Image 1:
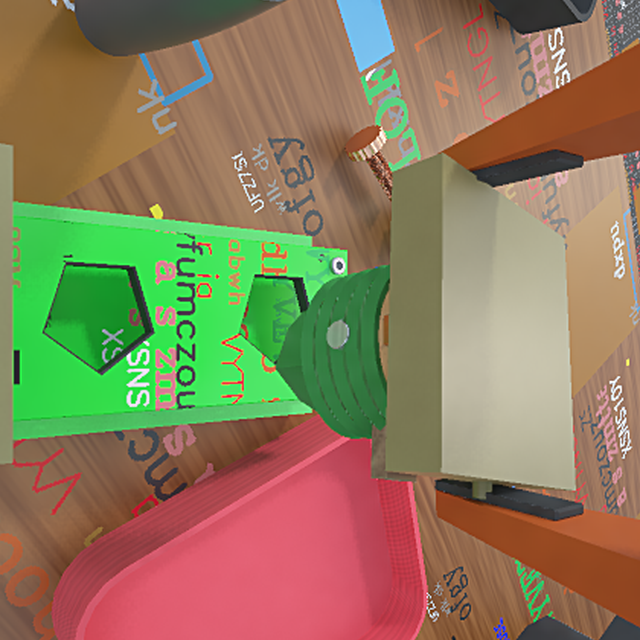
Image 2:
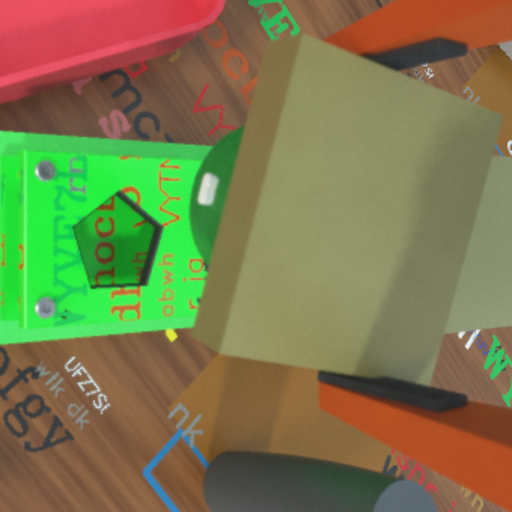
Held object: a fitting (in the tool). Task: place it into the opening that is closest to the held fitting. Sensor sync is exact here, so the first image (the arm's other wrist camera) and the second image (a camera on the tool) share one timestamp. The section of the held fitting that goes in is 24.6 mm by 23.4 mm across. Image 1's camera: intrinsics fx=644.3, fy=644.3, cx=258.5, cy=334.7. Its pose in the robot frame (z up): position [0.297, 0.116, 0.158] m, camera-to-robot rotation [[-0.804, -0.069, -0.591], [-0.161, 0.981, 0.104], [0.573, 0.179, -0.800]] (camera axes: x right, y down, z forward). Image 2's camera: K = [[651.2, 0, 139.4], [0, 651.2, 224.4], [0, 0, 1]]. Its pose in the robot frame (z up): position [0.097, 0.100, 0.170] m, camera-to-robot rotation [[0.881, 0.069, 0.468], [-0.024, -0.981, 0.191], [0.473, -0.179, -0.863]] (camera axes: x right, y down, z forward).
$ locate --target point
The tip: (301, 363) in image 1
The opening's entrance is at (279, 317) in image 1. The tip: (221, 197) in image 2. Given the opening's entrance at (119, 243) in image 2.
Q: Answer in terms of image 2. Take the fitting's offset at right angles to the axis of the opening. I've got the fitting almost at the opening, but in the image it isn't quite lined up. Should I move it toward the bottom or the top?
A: bottom

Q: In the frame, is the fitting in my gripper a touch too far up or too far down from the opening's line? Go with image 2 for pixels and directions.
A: up

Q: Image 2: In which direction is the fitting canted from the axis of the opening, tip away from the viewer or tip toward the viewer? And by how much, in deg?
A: away, 7°

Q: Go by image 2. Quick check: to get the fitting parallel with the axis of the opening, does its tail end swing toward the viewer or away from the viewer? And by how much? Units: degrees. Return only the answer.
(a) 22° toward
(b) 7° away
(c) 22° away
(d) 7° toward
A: b

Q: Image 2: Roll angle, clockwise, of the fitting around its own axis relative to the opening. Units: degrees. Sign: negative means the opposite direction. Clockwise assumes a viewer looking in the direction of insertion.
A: 12

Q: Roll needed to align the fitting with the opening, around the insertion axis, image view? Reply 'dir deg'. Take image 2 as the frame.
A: ccw 12

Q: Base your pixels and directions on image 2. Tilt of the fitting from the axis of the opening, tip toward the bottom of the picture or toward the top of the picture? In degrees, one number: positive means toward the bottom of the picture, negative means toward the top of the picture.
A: -7

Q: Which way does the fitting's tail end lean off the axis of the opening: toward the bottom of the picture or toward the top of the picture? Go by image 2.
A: down

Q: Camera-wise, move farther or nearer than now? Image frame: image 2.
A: Nearer

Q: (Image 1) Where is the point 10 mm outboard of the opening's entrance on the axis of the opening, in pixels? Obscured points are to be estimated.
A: (300, 316)

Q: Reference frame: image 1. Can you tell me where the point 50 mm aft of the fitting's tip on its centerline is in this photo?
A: (487, 337)

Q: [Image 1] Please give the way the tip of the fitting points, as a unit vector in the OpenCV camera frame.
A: [-0.67, 0.13, 0.73]

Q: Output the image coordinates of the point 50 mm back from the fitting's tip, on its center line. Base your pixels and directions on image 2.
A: (351, 222)

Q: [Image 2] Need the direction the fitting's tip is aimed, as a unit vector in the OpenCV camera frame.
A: [-0.37, -0.13, 0.92]

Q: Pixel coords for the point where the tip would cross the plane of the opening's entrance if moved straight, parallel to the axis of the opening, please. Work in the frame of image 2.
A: (164, 201)

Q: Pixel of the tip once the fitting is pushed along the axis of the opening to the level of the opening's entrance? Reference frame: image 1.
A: (238, 359)
